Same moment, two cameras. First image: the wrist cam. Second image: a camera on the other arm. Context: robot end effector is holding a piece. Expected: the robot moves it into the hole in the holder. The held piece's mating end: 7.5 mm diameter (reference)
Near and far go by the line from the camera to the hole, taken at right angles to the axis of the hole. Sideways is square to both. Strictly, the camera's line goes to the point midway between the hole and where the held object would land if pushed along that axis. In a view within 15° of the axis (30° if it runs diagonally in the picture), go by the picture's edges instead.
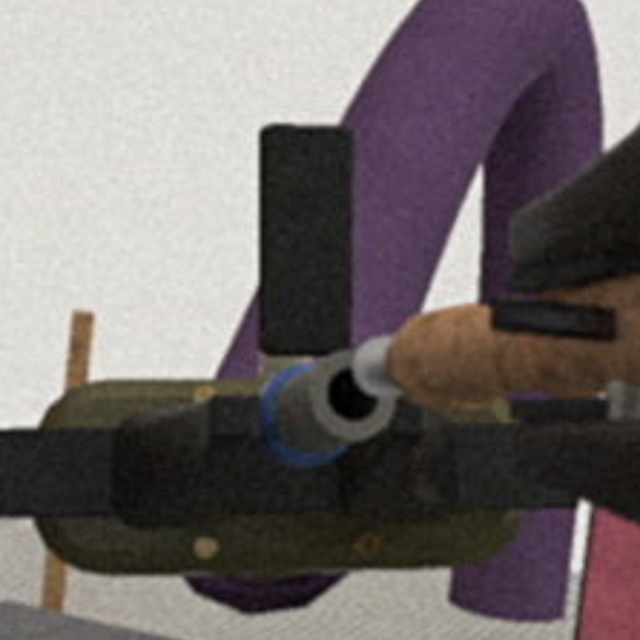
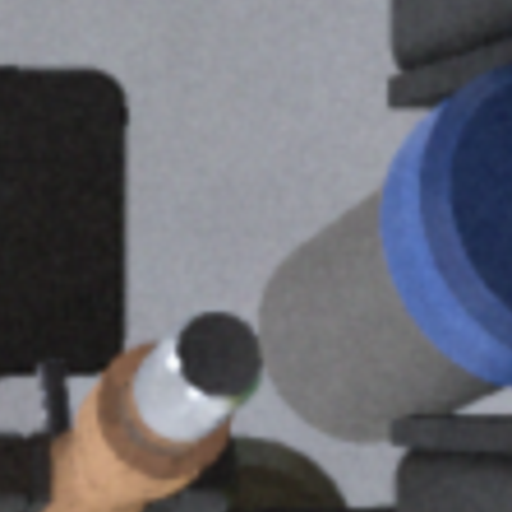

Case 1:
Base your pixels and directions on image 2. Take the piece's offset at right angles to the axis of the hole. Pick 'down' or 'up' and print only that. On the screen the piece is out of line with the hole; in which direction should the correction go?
down
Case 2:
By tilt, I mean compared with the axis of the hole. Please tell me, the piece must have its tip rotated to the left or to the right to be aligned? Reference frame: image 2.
To the right.
